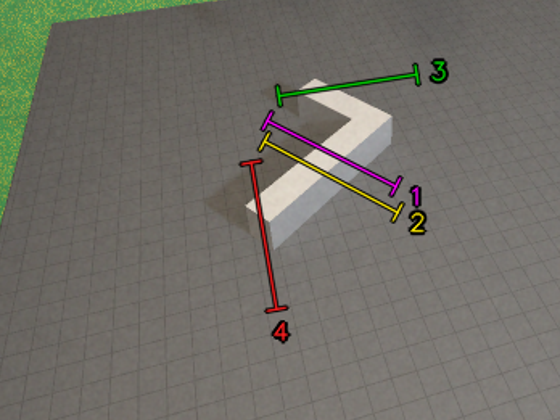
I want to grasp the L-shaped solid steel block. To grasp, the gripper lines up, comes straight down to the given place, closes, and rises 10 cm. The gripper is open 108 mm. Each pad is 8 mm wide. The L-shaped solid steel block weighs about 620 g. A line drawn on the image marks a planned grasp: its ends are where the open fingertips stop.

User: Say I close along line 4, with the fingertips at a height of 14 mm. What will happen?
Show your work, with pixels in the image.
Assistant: Open fingertips: [251, 162] and [276, 309]
Way in: clear.
The fingers overlap it by 11 mm from their tips.
They meet a corner or a slope.
That's too steep for friction to hold.
Answer: It slips out as the fingers close.
